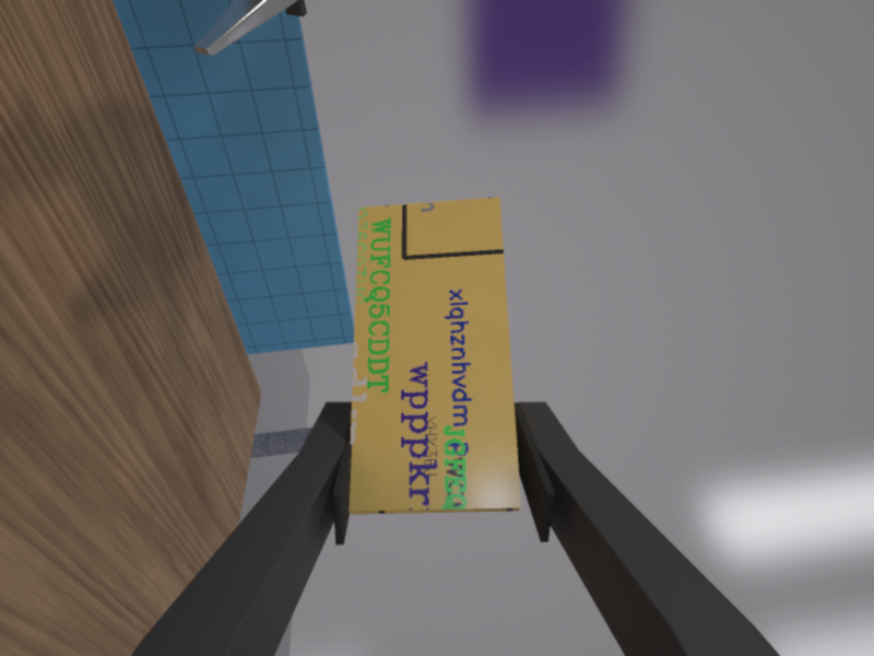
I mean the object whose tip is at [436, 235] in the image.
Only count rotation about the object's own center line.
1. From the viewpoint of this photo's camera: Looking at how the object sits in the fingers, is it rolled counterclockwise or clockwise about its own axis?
counterclockwise
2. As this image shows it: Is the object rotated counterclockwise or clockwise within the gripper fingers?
counterclockwise
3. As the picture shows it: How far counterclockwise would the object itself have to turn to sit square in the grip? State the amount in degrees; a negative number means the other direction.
-9
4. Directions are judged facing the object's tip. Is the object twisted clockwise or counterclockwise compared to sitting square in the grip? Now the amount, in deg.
9 deg clockwise
